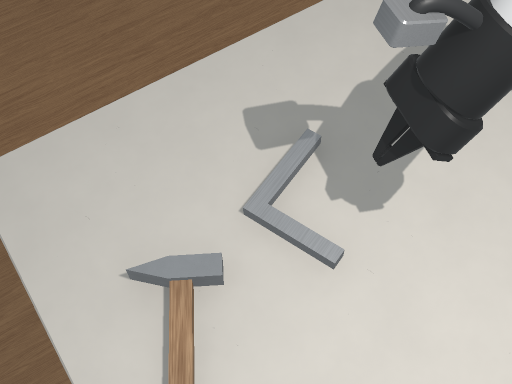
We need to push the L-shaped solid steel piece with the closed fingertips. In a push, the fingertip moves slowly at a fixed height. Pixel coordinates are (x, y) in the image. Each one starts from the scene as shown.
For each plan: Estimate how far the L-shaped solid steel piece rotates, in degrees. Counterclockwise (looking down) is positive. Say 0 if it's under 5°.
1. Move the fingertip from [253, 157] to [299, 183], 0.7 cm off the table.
-23
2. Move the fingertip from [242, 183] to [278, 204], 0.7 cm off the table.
18
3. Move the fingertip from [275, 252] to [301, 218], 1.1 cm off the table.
12
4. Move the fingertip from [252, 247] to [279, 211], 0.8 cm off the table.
0
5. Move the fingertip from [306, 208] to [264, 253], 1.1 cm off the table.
-22
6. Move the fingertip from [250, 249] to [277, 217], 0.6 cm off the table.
0
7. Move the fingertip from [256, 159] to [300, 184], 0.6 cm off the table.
-24
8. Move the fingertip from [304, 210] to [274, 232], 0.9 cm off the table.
-14
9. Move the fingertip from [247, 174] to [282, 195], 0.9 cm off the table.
0
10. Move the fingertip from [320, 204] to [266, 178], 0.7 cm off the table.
11
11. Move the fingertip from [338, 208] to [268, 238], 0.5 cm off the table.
-24
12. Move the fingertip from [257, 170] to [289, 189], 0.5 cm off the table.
-14
